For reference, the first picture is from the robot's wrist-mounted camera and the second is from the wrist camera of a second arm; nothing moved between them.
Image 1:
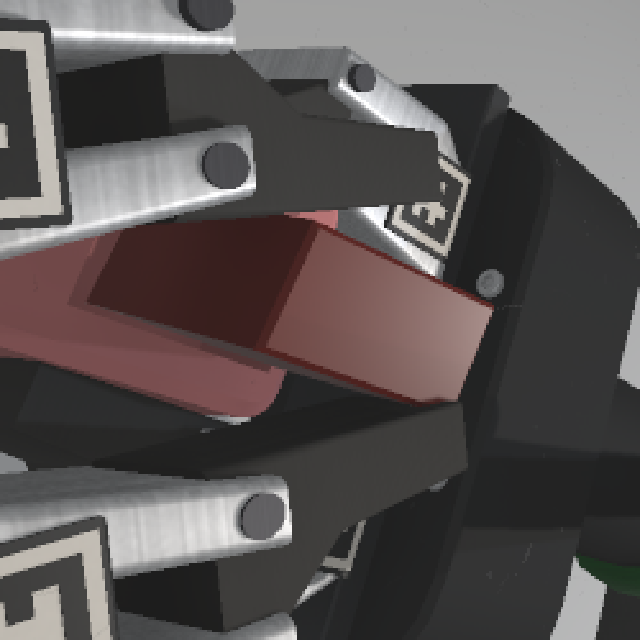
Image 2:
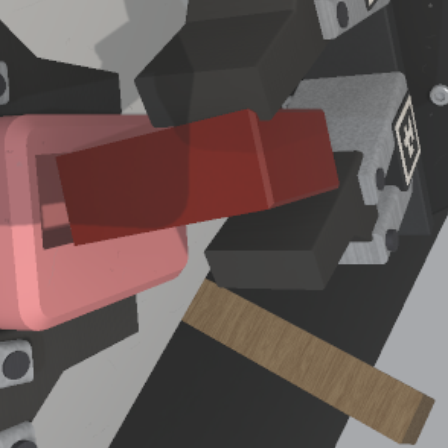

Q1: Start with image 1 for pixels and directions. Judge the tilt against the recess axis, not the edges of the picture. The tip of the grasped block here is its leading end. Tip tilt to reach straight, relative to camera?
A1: 3° toward the camera.
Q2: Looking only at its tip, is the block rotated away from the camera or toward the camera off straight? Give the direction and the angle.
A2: Away from the camera, 3°
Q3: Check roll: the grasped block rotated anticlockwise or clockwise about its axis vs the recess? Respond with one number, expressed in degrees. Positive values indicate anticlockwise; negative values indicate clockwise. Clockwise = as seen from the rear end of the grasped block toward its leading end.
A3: 0
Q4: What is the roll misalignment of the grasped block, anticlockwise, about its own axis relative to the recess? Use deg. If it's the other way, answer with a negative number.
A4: 0
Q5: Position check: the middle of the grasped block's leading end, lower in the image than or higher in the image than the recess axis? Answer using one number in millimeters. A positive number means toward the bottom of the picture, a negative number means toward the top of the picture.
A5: -0.1
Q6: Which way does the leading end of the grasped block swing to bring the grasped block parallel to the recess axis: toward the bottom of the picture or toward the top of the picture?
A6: Down
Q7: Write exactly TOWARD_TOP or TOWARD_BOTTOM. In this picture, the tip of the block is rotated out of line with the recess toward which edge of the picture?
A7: TOWARD_TOP
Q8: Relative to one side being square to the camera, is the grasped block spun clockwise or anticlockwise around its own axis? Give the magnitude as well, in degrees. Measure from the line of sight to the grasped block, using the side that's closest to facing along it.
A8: Clockwise, 7°
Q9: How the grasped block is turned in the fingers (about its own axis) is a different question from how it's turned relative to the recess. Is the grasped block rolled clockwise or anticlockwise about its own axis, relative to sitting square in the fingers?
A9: Clockwise
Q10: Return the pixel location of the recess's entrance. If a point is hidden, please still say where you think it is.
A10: [197, 285]
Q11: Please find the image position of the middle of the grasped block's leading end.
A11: [213, 284]
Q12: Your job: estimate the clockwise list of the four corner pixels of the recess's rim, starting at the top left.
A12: [116, 187], [305, 270], [269, 373], [66, 304]
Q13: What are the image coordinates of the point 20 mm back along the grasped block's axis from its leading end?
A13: [304, 306]
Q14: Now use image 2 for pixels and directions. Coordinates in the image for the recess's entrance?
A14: [99, 193]
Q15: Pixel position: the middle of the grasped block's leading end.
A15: [118, 192]
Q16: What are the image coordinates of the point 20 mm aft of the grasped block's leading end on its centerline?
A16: [214, 171]
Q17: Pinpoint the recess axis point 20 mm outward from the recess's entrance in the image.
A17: [196, 190]
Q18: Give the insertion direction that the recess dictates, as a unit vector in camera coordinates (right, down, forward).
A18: [-0.95, 0.04, 0.32]
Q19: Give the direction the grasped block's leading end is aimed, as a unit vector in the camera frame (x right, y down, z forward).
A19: [-0.92, 0.19, 0.33]
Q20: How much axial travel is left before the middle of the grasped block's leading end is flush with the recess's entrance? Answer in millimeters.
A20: 3.9 mm
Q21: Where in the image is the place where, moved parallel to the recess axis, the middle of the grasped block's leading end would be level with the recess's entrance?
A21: [100, 192]
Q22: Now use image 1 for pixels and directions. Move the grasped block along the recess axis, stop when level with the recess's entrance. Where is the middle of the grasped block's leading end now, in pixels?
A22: [195, 285]
